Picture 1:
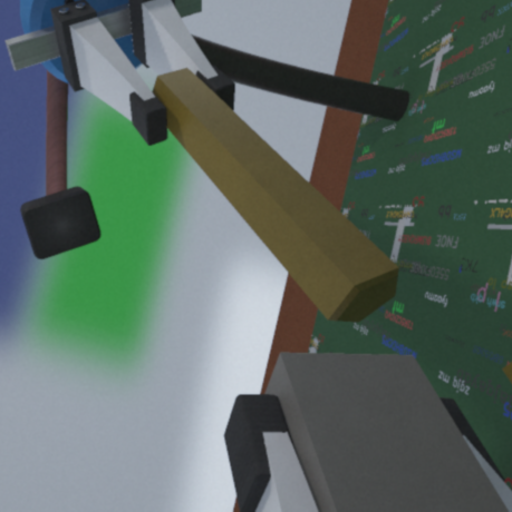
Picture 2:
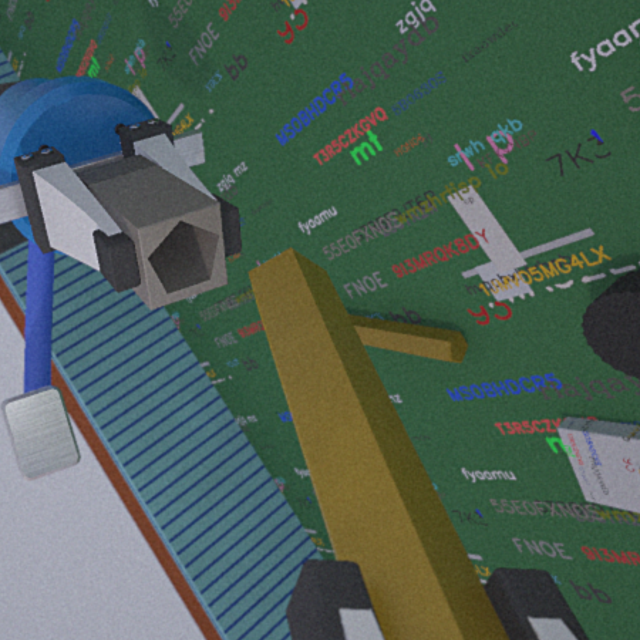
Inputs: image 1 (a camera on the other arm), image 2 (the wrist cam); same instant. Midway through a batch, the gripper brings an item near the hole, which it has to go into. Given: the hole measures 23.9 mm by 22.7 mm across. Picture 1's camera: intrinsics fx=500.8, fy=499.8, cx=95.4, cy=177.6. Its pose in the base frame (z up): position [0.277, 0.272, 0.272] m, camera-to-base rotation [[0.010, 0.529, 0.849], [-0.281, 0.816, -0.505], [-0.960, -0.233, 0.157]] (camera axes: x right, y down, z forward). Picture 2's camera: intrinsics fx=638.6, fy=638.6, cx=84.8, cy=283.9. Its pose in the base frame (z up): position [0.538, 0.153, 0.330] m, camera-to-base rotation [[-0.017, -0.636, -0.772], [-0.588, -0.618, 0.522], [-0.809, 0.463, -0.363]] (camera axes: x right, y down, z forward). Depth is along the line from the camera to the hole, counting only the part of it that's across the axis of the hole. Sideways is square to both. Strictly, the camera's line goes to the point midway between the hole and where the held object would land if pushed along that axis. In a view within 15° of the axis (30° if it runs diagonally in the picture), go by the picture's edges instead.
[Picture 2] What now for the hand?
Swing the item's back end 20 degrees toward the top of the picture and 9 degrees further from the camera, pivoting on its tip. Roll it 8 degrees anticlockwise, as seen from its back end. Shift the item 12.5 mm toward the bottom of the picture and 14.7 mm nearer to the camera. Then slide it straight in.
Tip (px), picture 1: (369, 301)
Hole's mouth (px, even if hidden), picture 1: (325, 393)
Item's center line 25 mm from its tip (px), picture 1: (305, 232)
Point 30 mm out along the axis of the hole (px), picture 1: (282, 289)
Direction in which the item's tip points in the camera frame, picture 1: [0.35, 0.61, -0.71]
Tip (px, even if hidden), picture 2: (284, 279)
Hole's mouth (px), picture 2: (185, 258)
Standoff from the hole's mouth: 23.3 mm
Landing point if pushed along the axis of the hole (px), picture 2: (241, 249)
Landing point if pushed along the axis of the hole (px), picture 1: (419, 385)
